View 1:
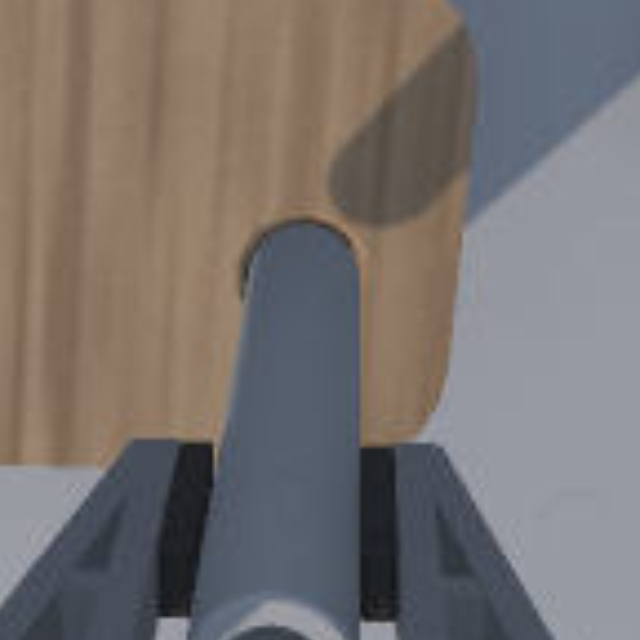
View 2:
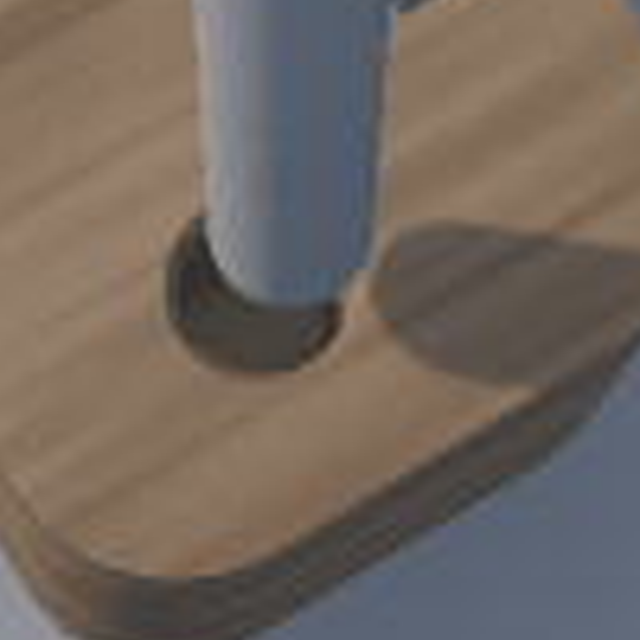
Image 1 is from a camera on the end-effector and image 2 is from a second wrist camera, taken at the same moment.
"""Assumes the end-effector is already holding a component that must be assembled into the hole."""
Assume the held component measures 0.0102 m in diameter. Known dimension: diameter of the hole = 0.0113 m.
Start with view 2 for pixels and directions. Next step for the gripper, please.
Swing the component's rear end 5 degrees right and 5 degrees to the near side, pivoting on its tip. Move the component 0.9 mm left and 1.9 mm to the near side. Then push it straight in.
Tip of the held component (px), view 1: (304, 278)
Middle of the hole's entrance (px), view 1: (303, 276)
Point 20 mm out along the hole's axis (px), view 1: (323, 343)
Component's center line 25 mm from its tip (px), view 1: (296, 367)
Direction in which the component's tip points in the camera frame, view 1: [-0.01, -0.30, 0.95]
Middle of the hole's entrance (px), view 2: (264, 286)
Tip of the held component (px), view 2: (291, 230)
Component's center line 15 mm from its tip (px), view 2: (291, 133)
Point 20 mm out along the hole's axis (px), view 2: (283, 196)
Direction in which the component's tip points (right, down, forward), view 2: [-0.01, 0.25, 0.97]
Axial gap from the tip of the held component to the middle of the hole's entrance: 7.3 mm
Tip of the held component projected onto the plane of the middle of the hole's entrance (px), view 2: (283, 262)
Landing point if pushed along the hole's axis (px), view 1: (297, 256)
